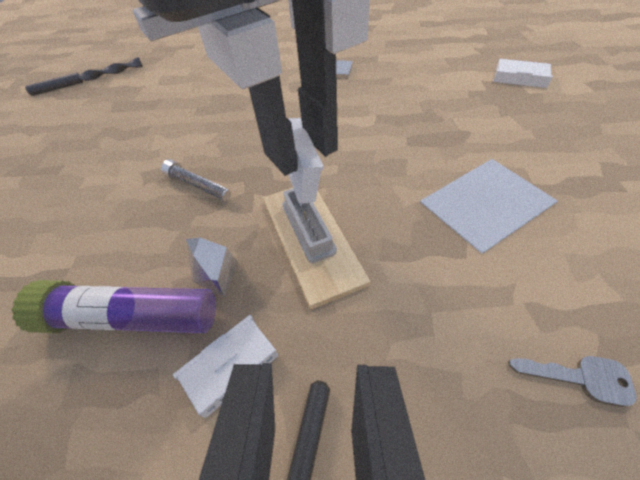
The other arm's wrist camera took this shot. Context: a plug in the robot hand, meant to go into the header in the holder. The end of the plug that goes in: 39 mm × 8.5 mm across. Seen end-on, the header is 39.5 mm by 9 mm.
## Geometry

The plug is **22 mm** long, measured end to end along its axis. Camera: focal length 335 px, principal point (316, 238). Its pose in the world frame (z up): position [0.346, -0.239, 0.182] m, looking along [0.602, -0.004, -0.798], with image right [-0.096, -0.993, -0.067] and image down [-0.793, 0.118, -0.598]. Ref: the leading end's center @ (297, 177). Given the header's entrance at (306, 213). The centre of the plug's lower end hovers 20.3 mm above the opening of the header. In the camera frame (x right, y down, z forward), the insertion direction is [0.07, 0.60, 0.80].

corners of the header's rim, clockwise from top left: (287, 193), (301, 188), (328, 237), (311, 243)
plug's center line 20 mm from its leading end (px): (301, 143)
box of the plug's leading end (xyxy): [281, 155, 316, 204]
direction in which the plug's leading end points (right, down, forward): [-0.13, 0.66, 0.74]
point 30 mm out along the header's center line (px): (300, 172)
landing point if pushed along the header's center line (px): (301, 204)
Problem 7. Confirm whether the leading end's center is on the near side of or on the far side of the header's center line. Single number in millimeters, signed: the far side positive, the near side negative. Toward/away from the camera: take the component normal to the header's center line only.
7.4
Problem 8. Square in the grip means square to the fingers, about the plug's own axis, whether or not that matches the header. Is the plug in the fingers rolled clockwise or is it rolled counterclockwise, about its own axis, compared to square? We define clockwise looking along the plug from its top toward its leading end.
clockwise
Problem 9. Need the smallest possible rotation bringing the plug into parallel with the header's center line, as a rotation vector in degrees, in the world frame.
[-12, -4, 0]
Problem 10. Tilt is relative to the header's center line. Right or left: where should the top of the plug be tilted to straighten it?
left
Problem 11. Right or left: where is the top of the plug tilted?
right
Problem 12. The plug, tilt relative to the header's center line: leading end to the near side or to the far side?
near side
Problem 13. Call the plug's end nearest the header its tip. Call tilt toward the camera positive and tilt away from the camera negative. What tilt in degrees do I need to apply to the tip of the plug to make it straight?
-4°
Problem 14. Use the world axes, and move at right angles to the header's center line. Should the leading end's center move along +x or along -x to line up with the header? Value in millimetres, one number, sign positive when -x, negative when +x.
7.4
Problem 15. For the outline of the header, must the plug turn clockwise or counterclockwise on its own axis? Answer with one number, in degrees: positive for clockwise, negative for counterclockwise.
-6
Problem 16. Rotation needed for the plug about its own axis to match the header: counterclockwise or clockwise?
counterclockwise
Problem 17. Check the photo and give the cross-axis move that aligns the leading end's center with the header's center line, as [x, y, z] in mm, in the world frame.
[-7.4, -2.1, 0.0]
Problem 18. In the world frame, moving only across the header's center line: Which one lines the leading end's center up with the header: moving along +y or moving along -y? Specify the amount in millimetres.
-y, 2.1 mm
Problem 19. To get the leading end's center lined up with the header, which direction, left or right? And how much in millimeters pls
right, 1.8 mm
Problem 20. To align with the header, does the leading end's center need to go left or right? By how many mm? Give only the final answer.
right, 1.8 mm
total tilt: 12°
